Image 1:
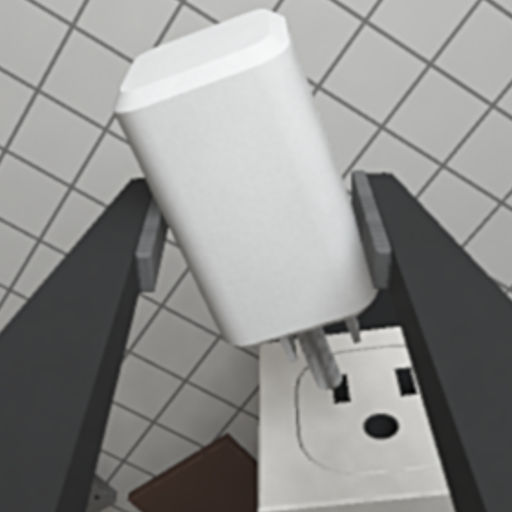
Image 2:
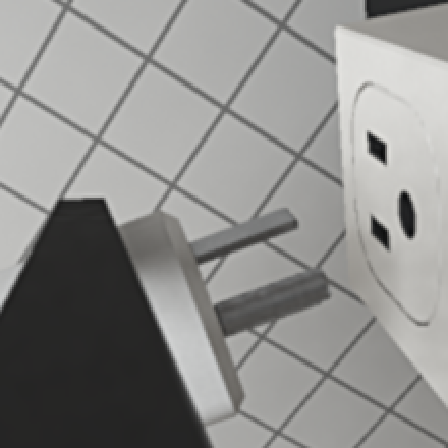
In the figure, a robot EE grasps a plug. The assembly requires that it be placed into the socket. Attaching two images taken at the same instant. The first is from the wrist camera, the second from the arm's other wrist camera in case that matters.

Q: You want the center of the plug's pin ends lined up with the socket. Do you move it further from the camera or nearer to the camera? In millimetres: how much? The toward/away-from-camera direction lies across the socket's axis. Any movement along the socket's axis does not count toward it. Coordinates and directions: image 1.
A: nearer, 0.6 mm
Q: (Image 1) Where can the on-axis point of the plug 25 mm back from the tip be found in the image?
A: [281, 251]
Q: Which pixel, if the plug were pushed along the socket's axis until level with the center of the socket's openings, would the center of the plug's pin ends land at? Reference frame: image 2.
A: [390, 253]
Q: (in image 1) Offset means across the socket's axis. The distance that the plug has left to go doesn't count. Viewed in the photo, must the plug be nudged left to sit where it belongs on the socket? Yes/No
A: No
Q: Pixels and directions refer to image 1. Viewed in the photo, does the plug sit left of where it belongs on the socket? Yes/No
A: Yes
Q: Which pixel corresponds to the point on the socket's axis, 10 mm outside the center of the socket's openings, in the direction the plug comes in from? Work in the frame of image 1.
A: [371, 361]
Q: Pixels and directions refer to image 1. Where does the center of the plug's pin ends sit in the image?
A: [326, 360]
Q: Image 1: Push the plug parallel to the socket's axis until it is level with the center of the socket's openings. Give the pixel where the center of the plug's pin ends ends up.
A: [334, 405]
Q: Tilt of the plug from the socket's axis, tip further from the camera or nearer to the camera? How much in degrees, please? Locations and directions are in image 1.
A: further, 1°
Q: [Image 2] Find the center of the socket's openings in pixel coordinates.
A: [391, 201]
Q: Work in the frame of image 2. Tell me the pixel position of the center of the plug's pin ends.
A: [314, 266]
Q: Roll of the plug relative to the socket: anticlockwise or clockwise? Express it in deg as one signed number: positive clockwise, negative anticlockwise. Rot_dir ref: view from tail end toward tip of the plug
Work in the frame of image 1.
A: -1
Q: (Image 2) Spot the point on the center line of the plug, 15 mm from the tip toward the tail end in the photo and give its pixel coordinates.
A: [214, 302]
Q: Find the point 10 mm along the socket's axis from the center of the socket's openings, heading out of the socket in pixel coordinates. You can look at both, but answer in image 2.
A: [317, 214]
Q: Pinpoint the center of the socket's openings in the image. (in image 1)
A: [376, 403]
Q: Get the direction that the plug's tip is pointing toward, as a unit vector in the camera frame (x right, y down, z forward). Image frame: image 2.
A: [0.93, -0.34, -0.15]
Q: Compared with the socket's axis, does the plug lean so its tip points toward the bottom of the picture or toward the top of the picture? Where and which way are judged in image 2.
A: up
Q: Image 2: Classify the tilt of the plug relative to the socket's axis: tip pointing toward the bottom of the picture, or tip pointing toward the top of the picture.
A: up
